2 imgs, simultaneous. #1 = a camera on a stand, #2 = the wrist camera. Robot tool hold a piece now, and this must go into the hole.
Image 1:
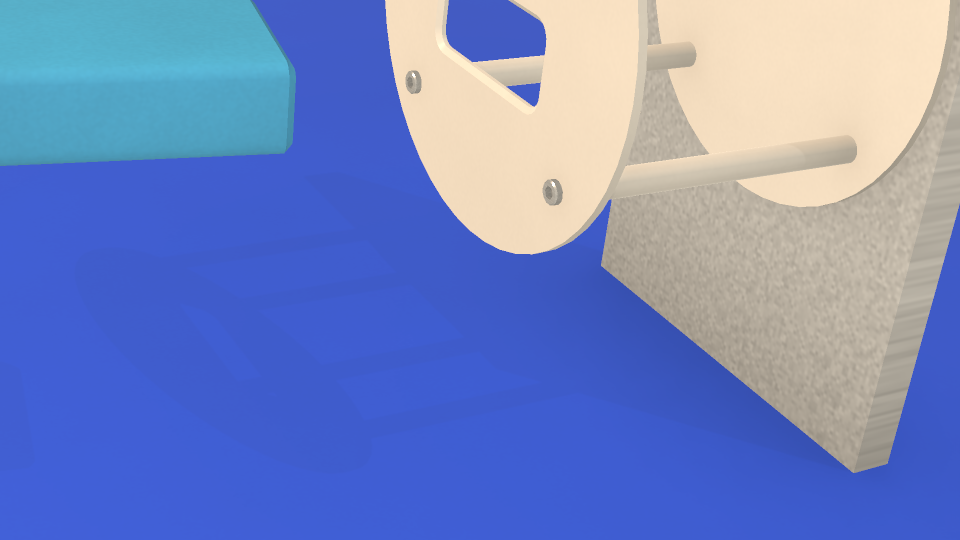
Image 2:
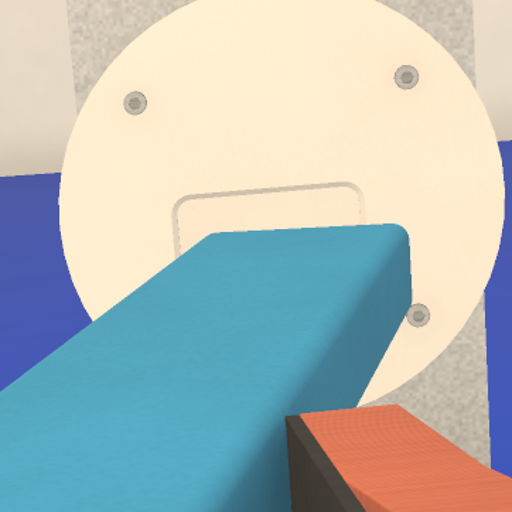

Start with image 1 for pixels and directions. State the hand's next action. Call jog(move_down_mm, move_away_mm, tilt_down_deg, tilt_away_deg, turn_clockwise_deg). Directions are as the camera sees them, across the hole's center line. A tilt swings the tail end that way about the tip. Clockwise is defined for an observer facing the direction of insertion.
jog(-2.5, 5.3, 4, -10, 0)
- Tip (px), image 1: (271, 71)
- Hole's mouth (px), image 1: (487, 35)
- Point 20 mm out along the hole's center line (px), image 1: (378, 44)
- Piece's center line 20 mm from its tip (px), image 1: (135, 74)
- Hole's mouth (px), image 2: (269, 233)
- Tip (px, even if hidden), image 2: (306, 271)
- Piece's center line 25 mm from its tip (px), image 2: (275, 306)
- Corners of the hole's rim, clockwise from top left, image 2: (175, 201), (358, 185), (362, 266), (182, 280)
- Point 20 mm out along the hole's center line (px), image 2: (268, 251)
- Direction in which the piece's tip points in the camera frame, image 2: [0.33, -0.26, 0.91]
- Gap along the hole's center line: 40.7 mm
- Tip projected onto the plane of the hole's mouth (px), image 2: (302, 232)
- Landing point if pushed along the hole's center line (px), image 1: (505, 49)
